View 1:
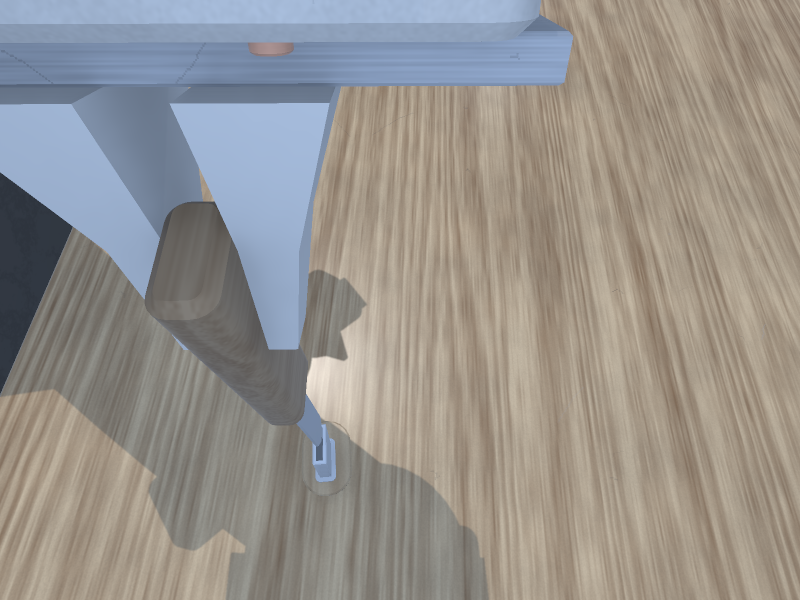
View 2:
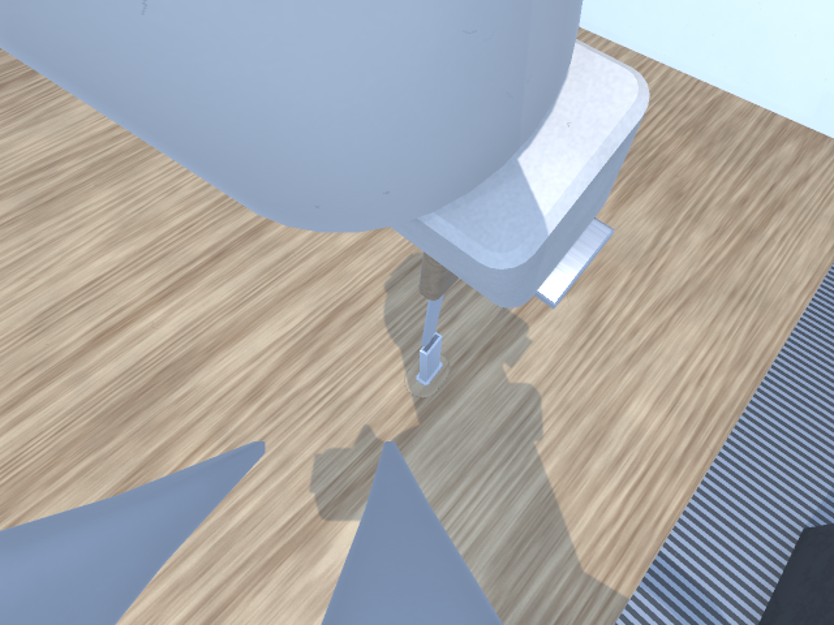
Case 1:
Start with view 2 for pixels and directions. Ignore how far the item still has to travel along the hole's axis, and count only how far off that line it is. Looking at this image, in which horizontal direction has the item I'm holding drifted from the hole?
To the left.
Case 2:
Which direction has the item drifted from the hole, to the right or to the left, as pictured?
It has drifted to the left.
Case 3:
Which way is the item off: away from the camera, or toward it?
toward
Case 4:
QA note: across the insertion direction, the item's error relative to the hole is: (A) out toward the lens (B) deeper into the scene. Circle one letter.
A
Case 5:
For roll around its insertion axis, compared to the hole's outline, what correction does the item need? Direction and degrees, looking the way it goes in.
Counterclockwise 5°
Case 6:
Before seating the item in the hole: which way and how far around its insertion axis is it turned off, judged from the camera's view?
clockwise 5°
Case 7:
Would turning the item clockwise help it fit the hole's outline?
No.
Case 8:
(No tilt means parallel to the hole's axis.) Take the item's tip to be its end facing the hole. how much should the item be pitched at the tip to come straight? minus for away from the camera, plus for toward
+2°
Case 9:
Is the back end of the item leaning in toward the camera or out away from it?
toward
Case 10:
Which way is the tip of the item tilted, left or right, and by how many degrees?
Left, 4 degrees
